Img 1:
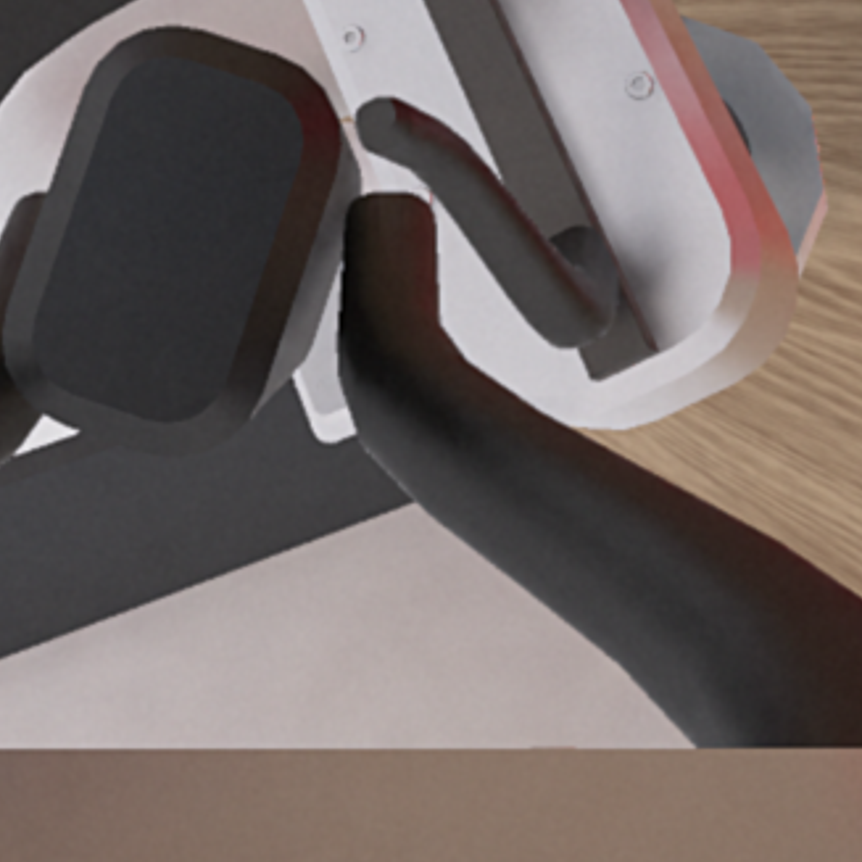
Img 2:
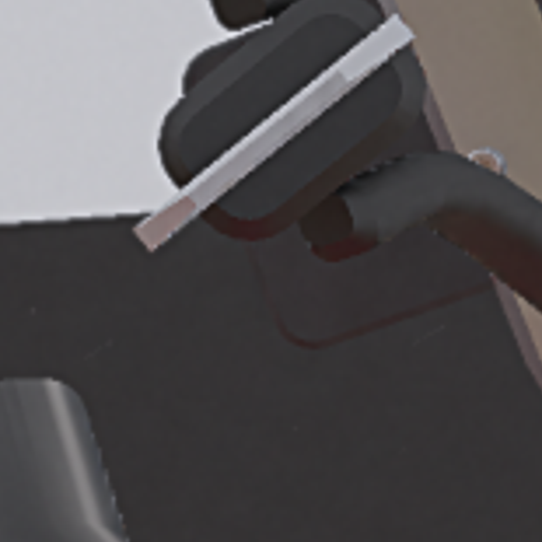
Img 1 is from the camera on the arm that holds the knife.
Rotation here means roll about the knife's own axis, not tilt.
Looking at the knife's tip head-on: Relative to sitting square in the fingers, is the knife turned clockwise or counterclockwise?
counterclockwise

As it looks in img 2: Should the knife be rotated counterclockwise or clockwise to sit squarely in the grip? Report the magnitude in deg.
18° clockwise
